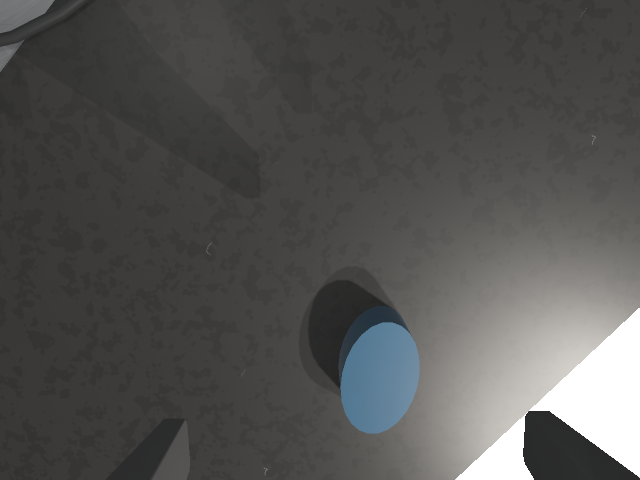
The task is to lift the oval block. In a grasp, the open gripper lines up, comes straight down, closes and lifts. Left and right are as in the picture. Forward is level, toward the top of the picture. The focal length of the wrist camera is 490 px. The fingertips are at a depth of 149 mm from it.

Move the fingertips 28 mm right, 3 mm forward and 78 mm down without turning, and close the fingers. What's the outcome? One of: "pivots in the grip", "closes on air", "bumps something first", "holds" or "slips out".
closes on air
